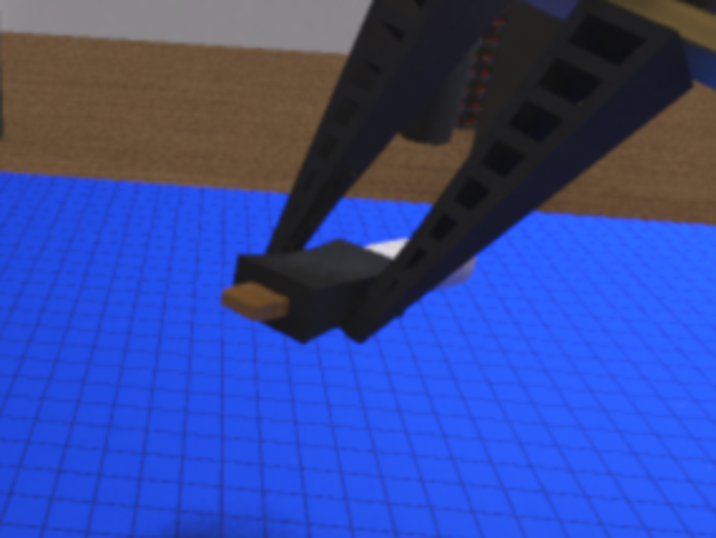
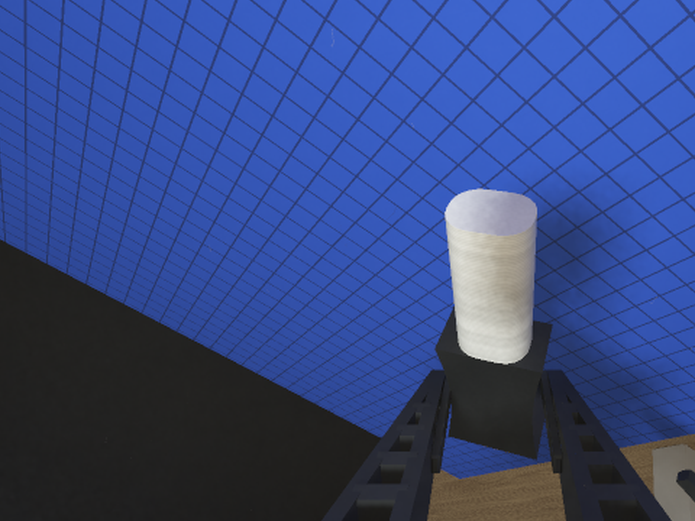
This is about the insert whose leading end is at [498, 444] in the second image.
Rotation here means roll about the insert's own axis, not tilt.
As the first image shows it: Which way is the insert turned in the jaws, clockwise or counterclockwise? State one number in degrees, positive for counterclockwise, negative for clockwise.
+15.2

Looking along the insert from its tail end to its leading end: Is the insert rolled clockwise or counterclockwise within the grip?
Clockwise
